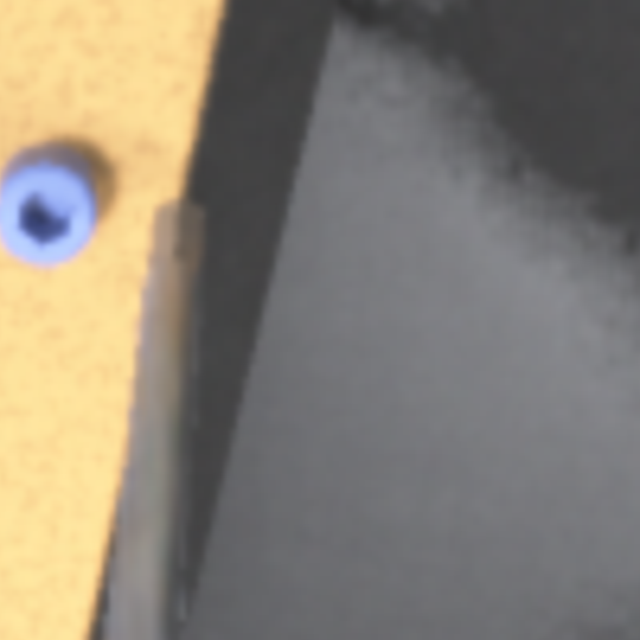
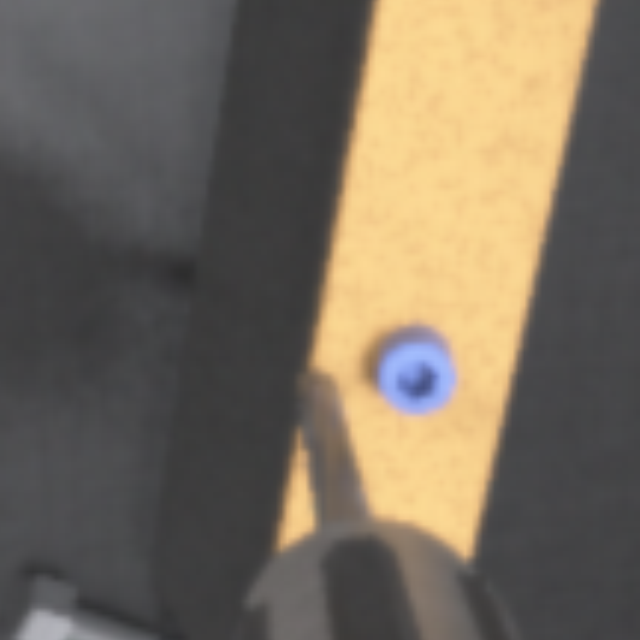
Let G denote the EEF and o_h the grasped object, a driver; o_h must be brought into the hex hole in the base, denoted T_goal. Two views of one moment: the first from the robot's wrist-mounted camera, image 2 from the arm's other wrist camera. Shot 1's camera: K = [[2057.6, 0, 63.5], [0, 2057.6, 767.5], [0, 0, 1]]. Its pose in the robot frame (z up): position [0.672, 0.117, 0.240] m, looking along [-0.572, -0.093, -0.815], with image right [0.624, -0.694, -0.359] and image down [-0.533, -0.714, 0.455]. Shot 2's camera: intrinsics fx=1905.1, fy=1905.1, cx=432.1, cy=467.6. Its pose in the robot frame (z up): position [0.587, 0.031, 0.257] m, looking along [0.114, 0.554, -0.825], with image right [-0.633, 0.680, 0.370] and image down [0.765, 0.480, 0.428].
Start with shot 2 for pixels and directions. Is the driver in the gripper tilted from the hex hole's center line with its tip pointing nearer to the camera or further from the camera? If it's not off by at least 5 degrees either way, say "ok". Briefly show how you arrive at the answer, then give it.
If it were straight, the driver would be seen about 21° from end-on
It's seen about 11° from end-on
Its back end leans 21 - 11 = 10° nearer to the camera, so its tip points further from the camera
So: further

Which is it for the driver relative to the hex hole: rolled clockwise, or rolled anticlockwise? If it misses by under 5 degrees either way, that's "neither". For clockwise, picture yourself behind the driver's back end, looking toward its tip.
anticlockwise

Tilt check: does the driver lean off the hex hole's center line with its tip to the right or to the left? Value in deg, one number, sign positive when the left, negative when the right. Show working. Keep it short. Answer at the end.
Tip at (316, 387)
50 mm back along its center line: (341, 512)
If it were straight, that would be at (297, 619)
The difference has a component of 43.9 px to the right
At about 13.13 px/mm, that's 43.9 / 13.13 = 3.3 mm
Its back end leans asin(3.3 / 50) = 4° that way, so its tip points to the left
So: +4
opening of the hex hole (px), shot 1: (45, 217)
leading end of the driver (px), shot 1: (178, 219)
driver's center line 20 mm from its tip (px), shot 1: (166, 360)
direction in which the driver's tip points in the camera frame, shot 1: [0.08, -0.68, 0.73]
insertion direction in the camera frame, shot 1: [0.01, -0.54, 0.84]
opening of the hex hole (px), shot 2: (416, 380)
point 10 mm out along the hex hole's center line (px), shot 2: (418, 416)
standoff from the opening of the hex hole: 1.4 mm
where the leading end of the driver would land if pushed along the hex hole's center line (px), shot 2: (316, 382)
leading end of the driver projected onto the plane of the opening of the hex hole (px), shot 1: (177, 213)

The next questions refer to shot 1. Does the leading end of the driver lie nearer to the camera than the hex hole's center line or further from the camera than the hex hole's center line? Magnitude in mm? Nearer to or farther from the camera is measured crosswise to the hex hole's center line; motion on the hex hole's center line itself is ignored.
0.0 mm

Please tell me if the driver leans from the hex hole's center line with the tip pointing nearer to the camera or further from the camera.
nearer

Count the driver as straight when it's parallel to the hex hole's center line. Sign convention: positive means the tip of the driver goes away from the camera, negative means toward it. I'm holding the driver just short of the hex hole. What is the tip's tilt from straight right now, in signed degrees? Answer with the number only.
-10
